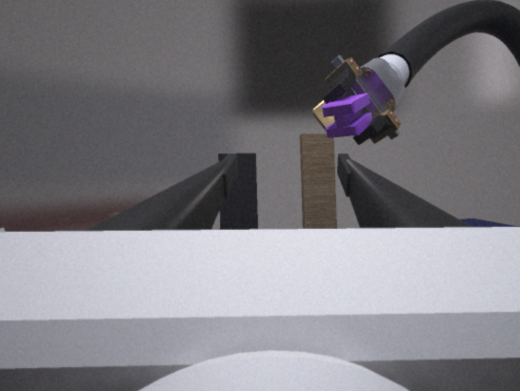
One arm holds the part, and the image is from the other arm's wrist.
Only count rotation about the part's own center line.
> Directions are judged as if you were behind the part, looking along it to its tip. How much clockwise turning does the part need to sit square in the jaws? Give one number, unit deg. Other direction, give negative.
28
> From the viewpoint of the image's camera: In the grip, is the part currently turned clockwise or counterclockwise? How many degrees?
28 degrees clockwise
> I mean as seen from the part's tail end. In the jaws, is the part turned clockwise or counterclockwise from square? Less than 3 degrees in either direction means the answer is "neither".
Counterclockwise
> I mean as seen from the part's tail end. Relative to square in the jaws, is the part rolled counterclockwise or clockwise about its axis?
Counterclockwise
